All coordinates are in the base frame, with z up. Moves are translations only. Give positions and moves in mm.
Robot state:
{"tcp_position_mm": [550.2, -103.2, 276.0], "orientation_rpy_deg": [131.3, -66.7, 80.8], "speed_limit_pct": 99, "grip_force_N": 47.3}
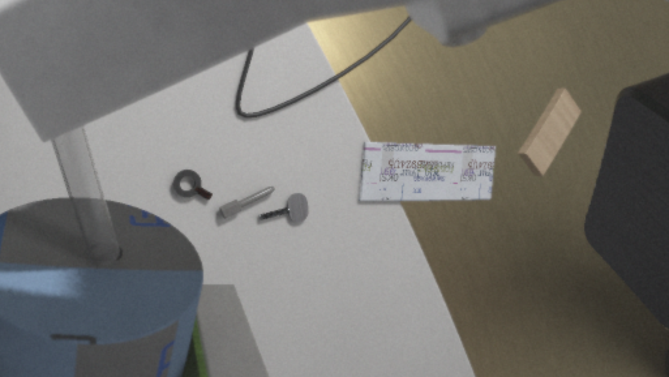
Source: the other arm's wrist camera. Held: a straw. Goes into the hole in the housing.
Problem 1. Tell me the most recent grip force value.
47.3 N
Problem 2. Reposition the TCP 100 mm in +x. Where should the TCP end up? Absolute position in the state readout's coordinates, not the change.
[650.2, -103.2, 276.0]
